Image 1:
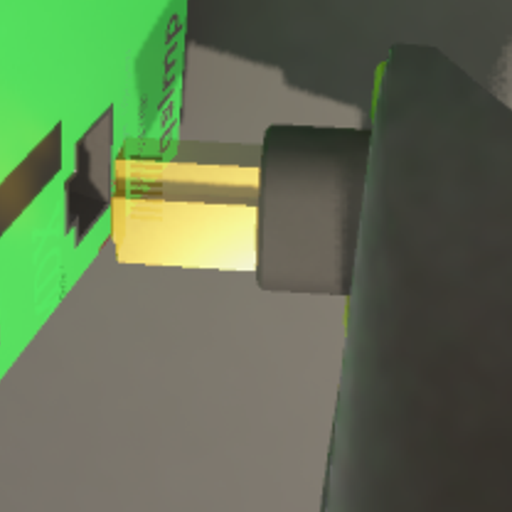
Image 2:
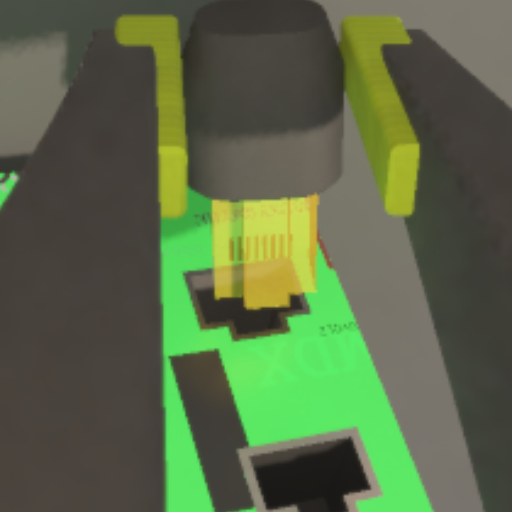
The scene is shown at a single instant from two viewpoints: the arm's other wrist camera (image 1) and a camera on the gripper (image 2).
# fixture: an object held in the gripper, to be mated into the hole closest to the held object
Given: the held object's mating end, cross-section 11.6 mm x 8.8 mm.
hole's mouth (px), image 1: [93, 175]
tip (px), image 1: [120, 199]
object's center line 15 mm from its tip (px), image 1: [261, 207]
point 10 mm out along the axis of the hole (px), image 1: [179, 202]
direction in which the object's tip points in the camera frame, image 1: [-1.00, -0.06, 0.04]
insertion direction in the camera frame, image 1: [-0.93, -0.28, 0.22]
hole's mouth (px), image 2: [246, 293]
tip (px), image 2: [263, 279]
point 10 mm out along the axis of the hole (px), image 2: [259, 240]
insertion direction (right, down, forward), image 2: [-0.08, 0.76, 0.65]
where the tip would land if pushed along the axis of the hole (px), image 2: [258, 297]
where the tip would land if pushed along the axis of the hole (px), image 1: [89, 189]
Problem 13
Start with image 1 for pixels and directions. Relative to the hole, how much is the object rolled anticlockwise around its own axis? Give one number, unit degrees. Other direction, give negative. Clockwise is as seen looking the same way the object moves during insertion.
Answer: -13
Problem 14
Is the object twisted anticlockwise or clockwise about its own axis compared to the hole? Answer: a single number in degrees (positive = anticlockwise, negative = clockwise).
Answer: -13
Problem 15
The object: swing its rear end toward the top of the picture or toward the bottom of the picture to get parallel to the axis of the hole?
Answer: down
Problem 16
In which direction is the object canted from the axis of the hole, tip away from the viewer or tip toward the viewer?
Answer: toward
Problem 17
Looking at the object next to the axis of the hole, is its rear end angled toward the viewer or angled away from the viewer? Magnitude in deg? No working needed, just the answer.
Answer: away, 10°
